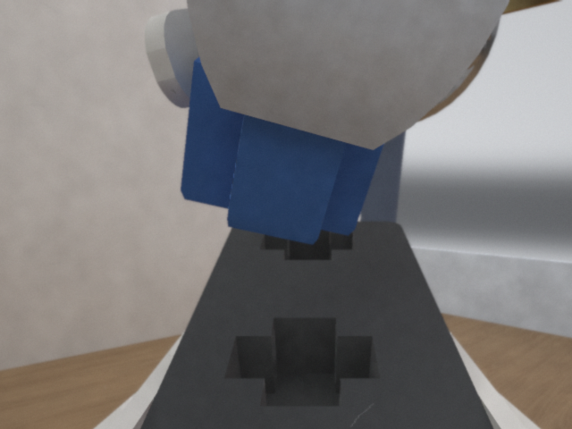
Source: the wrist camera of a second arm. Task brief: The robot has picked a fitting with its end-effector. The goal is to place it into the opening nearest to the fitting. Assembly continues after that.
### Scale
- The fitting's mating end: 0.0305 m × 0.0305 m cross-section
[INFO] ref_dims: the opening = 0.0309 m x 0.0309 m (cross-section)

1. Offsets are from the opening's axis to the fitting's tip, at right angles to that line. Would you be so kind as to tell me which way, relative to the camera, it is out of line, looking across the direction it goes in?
Away from the camera

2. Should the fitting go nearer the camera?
Yes

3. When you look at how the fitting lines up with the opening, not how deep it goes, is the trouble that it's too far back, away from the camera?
Yes

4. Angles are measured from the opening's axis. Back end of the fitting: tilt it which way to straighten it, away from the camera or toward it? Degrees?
Away from the camera, 2°

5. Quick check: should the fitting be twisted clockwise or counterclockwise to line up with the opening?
clockwise

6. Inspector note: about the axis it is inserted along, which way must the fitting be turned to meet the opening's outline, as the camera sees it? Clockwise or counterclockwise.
clockwise

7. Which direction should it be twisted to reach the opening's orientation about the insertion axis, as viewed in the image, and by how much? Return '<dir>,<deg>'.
clockwise,7

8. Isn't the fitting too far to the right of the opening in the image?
No

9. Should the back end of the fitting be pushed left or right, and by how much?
Left, 15°

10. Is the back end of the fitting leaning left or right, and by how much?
Right, 15°

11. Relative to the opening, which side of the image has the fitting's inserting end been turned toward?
Left

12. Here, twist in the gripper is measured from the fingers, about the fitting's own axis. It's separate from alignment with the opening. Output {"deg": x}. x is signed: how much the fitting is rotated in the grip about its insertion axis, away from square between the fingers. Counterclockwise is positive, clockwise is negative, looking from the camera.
{"deg": 23}

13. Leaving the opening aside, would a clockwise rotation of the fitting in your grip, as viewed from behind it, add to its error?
No

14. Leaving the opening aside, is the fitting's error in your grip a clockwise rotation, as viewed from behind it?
No
